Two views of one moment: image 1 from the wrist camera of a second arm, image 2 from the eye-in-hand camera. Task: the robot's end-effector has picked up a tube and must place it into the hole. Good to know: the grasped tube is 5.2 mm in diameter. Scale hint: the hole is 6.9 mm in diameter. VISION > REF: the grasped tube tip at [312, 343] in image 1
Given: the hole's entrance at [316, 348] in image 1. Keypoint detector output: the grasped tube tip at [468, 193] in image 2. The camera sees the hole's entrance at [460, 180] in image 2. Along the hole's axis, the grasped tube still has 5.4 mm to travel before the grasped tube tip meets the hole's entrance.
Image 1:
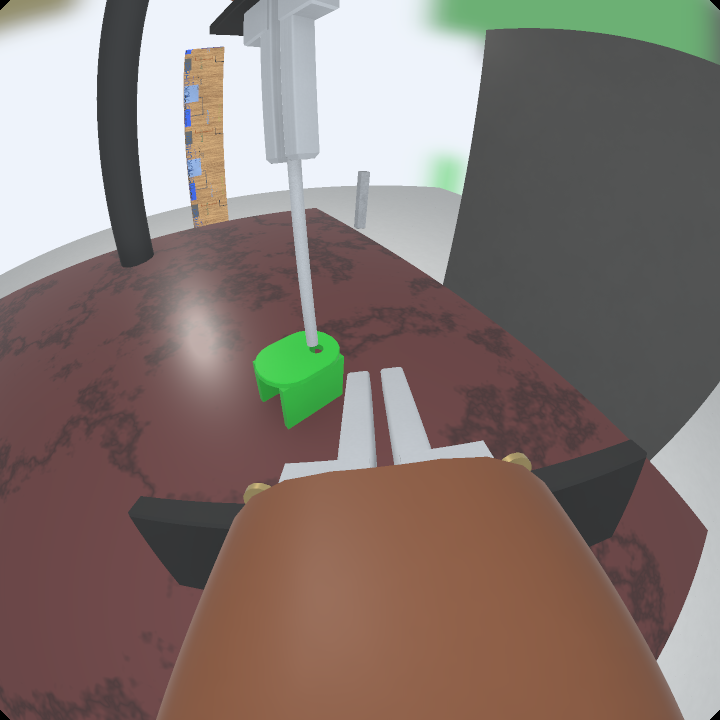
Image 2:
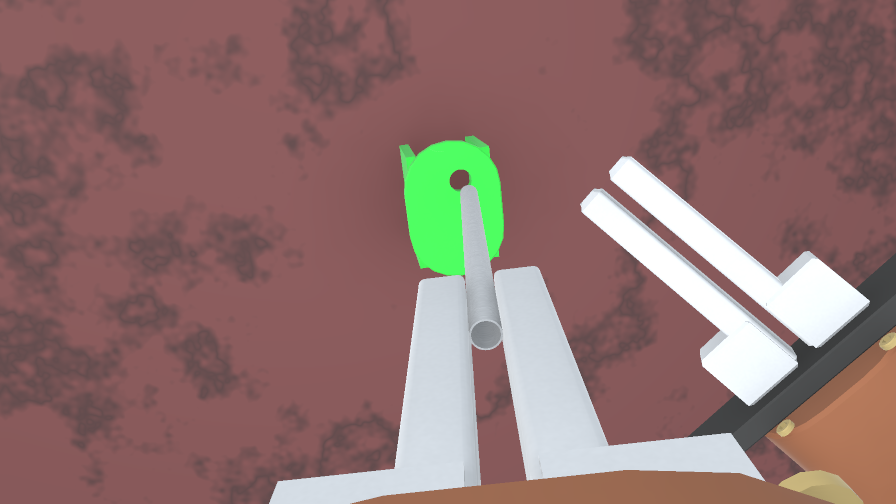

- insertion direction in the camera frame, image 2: [-0.14, -0.29, 0.95]
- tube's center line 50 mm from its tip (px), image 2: [474, 242]
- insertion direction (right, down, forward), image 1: [-0.07, 0.75, 0.66]
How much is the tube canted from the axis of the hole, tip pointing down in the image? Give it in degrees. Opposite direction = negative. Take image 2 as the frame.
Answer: -1
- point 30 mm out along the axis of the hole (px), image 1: [315, 293]
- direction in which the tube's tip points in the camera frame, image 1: [0.03, 0.82, 0.58]
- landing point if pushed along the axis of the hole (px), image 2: [465, 190]
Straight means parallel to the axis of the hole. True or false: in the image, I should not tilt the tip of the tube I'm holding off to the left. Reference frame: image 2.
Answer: False
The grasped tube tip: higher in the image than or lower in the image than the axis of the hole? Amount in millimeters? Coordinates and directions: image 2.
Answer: lower, 3 mm
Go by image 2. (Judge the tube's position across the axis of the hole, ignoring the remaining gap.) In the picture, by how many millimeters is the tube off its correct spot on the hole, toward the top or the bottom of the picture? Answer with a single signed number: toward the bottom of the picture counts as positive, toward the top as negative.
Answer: +3 mm
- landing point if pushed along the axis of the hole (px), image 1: [312, 352]
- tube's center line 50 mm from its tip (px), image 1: [300, 235]
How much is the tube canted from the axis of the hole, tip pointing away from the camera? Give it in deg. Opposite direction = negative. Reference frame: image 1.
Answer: -7
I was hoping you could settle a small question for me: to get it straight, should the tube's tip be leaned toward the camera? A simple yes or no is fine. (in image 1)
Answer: No
